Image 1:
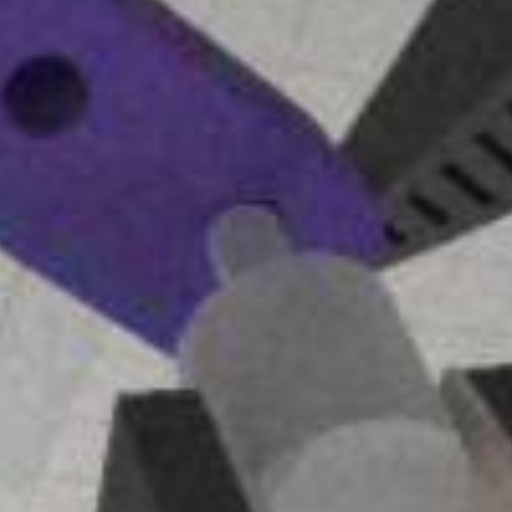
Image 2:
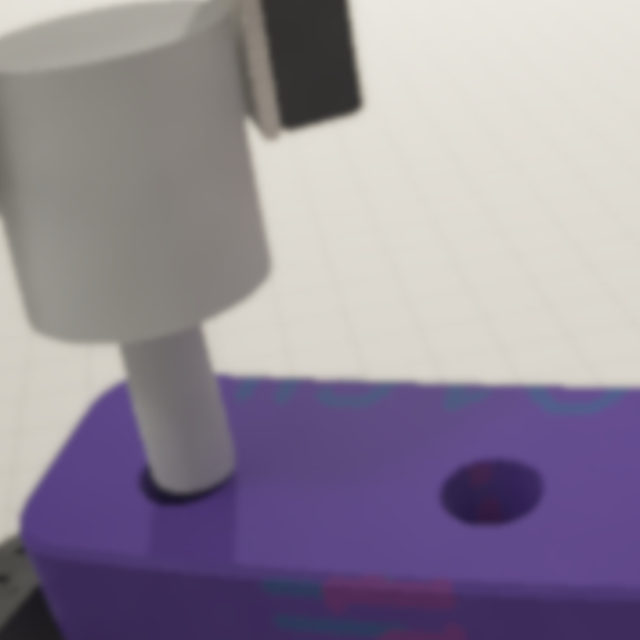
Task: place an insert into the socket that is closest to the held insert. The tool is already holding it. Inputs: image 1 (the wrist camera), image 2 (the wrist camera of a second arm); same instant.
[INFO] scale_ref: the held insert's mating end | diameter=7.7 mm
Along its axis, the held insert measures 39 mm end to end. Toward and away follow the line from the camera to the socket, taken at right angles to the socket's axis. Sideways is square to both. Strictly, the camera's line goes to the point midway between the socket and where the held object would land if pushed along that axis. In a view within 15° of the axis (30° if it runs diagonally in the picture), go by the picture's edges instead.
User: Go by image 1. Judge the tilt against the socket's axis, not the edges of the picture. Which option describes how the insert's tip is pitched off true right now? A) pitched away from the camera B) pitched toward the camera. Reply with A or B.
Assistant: B
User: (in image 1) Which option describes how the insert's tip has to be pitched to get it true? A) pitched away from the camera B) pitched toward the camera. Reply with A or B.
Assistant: A
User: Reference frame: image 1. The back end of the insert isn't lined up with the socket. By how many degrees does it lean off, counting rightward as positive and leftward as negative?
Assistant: -5°
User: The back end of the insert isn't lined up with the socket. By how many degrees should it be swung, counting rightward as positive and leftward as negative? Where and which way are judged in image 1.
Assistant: +5°
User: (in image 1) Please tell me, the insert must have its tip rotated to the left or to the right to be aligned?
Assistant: To the left.
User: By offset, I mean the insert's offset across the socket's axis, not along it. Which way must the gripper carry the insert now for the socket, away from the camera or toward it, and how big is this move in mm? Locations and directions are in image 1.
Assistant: Away from the camera, 1.4 mm.
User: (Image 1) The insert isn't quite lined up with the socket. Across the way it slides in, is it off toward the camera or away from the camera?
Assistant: toward
